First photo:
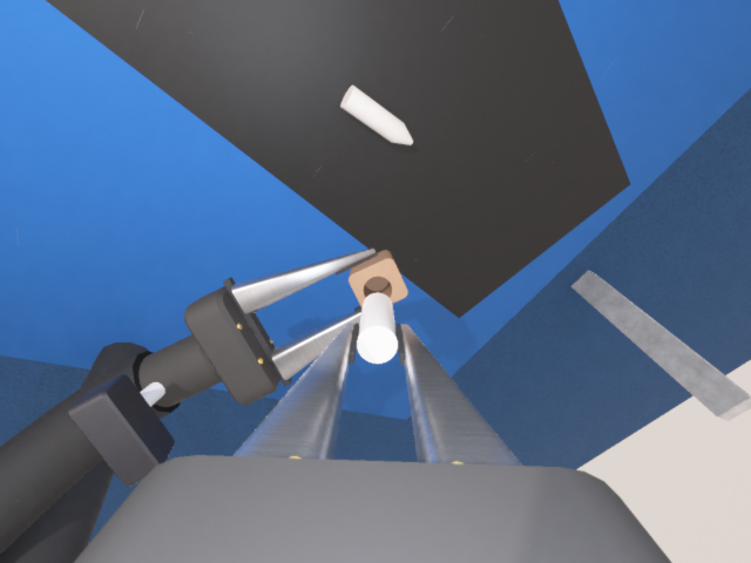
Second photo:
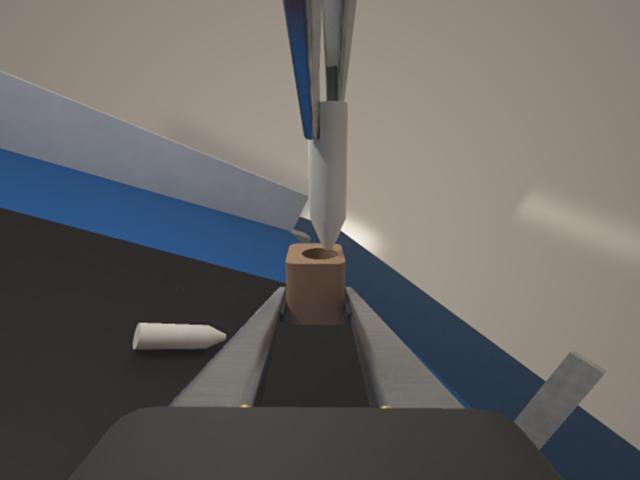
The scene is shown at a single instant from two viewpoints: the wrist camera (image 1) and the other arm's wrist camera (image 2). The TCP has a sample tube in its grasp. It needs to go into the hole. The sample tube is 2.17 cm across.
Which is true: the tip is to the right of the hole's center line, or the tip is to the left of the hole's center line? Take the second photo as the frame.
Right

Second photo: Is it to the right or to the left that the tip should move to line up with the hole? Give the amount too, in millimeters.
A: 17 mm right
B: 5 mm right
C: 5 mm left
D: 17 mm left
C

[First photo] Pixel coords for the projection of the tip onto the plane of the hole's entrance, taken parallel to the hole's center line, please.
[377, 297]

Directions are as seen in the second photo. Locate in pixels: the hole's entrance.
[319, 253]

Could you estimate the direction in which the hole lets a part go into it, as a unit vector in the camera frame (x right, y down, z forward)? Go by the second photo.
[0.00, 0.97, 0.26]

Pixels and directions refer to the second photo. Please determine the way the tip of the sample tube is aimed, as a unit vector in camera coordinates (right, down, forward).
[0.02, 0.96, 0.29]

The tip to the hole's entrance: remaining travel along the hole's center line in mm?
4 mm

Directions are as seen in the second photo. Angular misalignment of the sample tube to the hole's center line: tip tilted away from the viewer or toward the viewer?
Away

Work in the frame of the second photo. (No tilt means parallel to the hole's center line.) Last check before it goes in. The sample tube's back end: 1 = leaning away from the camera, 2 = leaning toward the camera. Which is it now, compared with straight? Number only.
2

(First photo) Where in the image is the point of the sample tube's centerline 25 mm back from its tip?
[377, 309]

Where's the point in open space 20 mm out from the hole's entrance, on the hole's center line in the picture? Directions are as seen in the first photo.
[378, 298]

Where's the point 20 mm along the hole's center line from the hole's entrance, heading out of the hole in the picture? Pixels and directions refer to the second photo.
[319, 222]

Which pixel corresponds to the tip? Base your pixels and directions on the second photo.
[328, 248]

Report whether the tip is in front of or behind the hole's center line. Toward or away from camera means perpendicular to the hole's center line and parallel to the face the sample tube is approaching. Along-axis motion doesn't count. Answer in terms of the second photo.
In front

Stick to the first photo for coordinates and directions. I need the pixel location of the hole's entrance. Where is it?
[377, 290]

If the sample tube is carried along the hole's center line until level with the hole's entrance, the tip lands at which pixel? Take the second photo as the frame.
[328, 254]

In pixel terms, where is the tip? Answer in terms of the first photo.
[377, 299]

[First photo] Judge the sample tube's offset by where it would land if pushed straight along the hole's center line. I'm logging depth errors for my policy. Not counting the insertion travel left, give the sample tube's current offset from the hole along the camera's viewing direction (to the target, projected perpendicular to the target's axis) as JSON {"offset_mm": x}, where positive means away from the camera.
{"offset_mm": 6}
